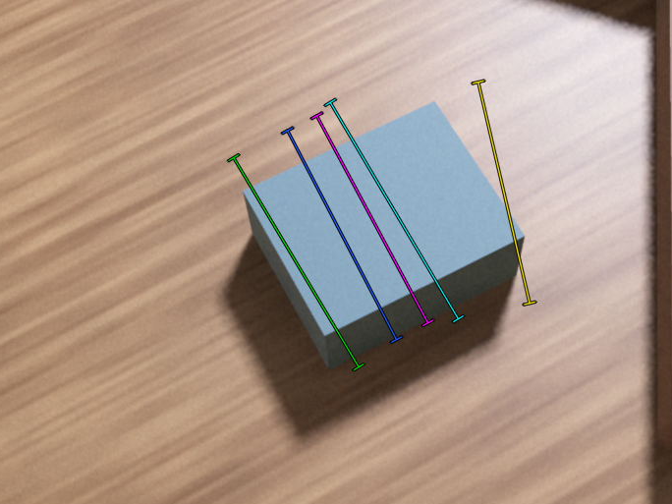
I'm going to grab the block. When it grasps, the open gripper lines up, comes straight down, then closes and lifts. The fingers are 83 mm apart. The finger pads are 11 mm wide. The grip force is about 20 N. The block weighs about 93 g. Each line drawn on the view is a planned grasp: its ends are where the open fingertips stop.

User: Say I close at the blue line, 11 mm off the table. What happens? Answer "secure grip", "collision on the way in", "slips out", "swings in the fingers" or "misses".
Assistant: secure grip
